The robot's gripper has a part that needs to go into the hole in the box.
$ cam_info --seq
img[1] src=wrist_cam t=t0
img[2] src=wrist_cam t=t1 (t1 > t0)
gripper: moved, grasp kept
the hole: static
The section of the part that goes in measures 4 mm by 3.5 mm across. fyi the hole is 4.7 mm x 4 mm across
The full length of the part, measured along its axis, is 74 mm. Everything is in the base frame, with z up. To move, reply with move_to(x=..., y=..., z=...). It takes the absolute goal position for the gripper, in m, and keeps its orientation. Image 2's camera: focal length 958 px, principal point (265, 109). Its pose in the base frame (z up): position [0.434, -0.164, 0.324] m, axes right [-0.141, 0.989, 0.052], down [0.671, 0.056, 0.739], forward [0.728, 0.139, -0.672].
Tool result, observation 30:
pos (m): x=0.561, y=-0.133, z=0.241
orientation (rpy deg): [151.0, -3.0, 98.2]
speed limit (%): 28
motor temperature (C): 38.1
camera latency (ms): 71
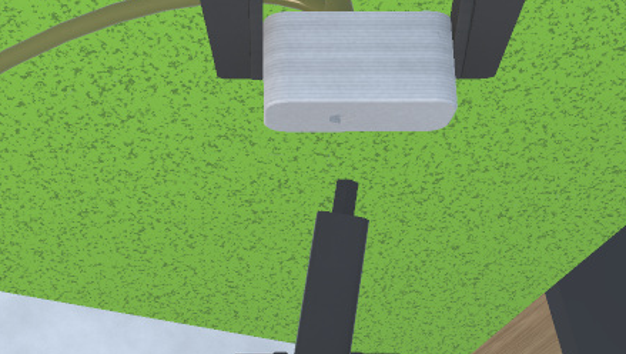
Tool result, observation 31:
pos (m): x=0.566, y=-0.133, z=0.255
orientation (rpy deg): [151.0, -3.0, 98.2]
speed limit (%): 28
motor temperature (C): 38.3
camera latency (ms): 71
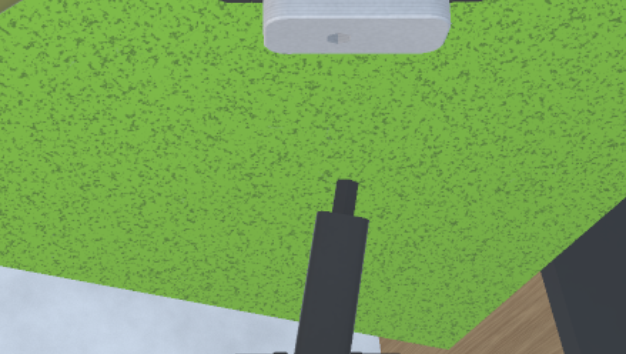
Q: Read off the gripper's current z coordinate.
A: 0.255 m
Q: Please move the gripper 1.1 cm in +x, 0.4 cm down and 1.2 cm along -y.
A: move_to(x=0.577, y=-0.145, z=0.251)
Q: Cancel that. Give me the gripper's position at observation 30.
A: x=0.561, y=-0.133, z=0.241
